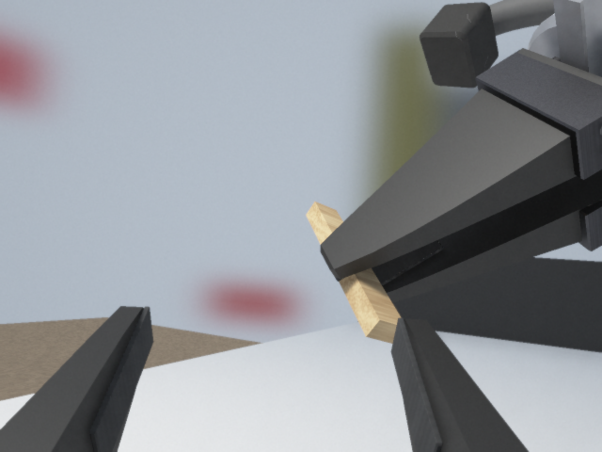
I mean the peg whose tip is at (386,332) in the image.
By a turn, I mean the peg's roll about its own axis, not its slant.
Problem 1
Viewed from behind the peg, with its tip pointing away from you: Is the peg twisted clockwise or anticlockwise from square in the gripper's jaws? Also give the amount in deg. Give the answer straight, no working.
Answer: Clockwise, 30°

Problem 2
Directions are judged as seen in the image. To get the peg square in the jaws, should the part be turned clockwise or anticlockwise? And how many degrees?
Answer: Clockwise, 30°

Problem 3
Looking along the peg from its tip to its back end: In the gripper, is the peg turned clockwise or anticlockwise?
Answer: Anticlockwise

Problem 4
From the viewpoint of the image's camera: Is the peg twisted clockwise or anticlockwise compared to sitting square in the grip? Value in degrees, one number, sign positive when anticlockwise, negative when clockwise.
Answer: 30
